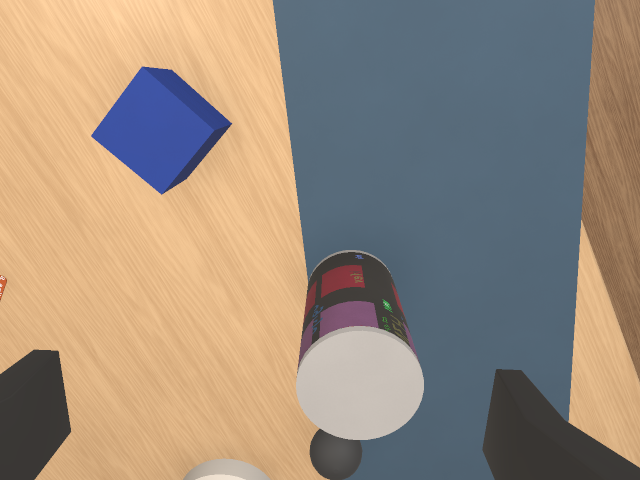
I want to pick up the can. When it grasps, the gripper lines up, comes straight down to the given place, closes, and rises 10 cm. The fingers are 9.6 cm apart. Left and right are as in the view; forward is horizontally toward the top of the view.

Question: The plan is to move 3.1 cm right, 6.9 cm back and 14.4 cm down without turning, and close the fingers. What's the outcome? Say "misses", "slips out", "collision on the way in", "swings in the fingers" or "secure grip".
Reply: secure grip

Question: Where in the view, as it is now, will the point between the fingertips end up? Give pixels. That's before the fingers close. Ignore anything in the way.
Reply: (364, 343)
